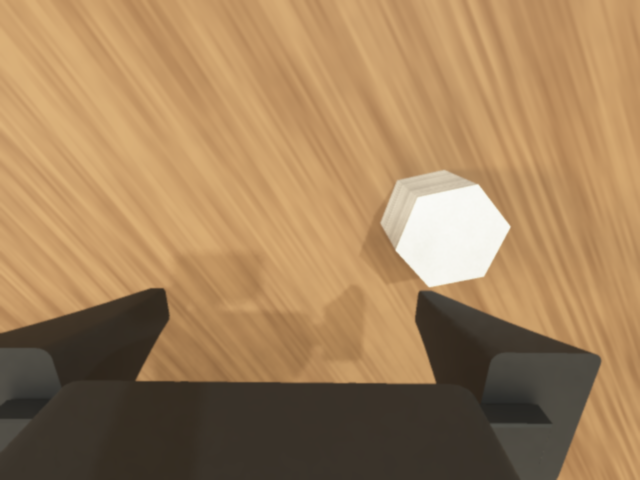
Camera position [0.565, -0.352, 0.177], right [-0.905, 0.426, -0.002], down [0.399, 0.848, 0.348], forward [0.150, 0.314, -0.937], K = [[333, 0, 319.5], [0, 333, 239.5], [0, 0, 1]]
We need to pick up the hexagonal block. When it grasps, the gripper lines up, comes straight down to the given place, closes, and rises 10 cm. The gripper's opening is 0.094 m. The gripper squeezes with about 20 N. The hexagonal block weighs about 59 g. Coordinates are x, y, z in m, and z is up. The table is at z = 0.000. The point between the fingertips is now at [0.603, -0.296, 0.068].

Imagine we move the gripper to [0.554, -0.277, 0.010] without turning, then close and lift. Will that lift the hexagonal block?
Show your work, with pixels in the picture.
Open fingertips: [311, 240] and [485, 242]
Their height above the table: 0.010 m
Way in: clear.
The fingers overlap it by 0.031 m from their tips.
Width at the pads: 0.045 m
Once gripped, the pads press on it about 10° from head-on.
Weight: about 59 g
Center of mass: [437, 224], 0.014 m horizontally from the middle of where it's gripped
The pads can hold that.
Answer: Yes

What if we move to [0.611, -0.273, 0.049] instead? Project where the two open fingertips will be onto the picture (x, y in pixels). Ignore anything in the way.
[200, 326] and [406, 328]

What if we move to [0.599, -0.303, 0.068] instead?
[167, 283] and [422, 286]

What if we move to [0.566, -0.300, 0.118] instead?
[203, 347] and [638, 352]

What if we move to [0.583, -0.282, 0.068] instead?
[234, 313] and [479, 315]
